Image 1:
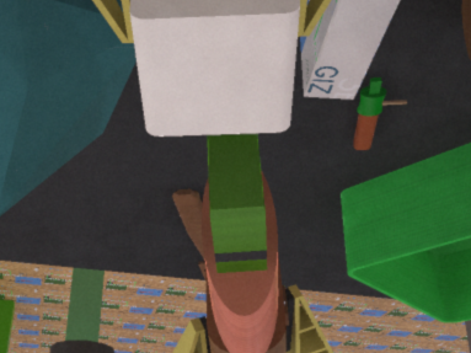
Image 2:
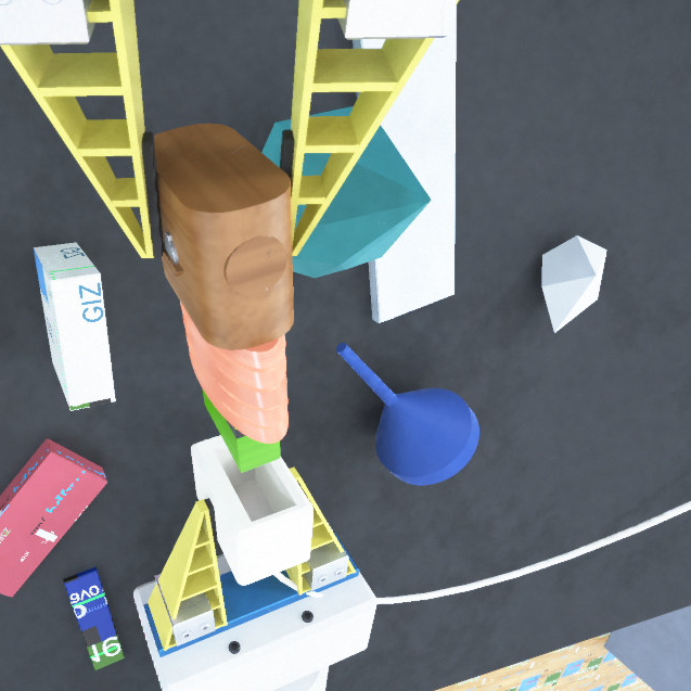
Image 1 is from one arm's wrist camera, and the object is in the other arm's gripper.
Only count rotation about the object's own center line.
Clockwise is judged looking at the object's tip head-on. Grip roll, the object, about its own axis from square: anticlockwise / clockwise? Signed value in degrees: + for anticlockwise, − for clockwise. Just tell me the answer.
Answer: -21
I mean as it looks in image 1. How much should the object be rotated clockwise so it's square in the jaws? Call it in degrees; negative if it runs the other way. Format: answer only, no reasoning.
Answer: -21
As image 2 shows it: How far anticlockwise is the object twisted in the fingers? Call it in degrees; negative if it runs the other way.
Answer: 21
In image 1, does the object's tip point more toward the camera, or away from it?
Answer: toward
